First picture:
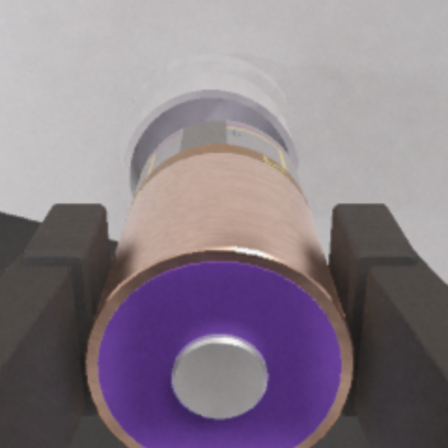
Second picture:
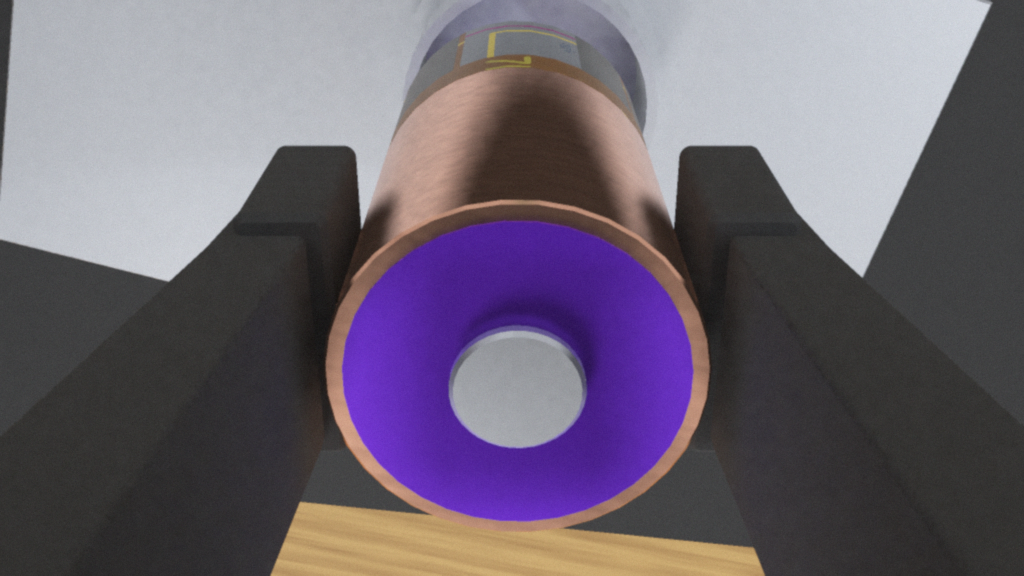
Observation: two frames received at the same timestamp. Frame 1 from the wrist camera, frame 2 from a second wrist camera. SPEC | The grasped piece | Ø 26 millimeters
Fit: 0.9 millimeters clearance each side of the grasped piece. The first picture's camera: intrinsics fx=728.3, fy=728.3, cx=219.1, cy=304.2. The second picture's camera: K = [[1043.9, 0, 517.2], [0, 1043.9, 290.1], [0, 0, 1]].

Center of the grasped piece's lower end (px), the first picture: (219,202)
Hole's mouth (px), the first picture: (211,180)
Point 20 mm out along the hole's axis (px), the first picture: (211,224)
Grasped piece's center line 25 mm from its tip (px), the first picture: (219,267)
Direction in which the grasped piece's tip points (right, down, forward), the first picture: [0.00, -0.45, 0.89]
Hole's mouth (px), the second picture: (529,110)
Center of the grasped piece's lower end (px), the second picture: (517,139)
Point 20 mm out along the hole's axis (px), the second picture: (529,165)
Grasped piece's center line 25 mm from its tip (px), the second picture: (517,231)
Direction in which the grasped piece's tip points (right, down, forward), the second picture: [0.00, -0.45, 0.89]
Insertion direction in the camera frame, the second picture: [0.01, -0.44, 0.90]
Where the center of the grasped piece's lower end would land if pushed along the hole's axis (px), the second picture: (518,111)
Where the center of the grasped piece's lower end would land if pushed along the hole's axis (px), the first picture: (218,179)

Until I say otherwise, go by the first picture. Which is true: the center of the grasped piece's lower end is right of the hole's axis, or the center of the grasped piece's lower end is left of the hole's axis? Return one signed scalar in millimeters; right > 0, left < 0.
1.3

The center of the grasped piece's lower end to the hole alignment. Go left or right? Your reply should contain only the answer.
Left

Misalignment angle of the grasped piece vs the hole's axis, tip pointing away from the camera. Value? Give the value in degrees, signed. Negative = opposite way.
1

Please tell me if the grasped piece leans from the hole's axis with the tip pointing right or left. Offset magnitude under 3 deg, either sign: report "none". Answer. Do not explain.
none

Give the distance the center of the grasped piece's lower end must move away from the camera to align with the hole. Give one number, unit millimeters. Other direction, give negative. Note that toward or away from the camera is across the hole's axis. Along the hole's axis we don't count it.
0.1

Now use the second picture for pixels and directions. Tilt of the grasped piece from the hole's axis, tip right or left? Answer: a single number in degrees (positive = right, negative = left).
-1
